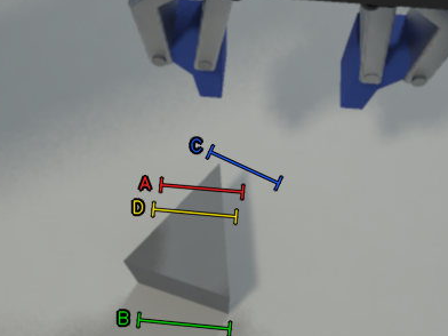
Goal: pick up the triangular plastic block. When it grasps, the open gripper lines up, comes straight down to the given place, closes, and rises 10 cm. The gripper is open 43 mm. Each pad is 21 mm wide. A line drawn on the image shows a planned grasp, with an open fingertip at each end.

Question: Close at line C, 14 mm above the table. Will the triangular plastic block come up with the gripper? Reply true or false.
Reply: false
